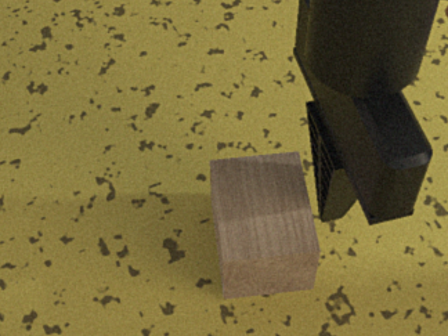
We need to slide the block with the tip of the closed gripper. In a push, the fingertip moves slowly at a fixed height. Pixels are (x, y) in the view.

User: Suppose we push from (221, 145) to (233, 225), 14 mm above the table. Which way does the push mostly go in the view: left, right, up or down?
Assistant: down

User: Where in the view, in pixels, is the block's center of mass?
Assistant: (261, 224)

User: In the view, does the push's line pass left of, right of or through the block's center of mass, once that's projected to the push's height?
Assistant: Left of it

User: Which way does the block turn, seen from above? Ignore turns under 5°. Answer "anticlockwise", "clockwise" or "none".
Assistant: anticlockwise
